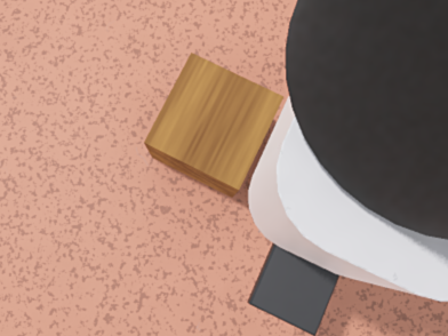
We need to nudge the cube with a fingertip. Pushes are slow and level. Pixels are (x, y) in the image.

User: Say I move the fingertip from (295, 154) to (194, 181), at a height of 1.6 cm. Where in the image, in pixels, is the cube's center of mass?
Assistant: (212, 129)

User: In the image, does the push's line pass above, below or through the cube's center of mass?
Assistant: Below it

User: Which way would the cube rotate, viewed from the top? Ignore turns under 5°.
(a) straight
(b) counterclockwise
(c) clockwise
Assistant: c
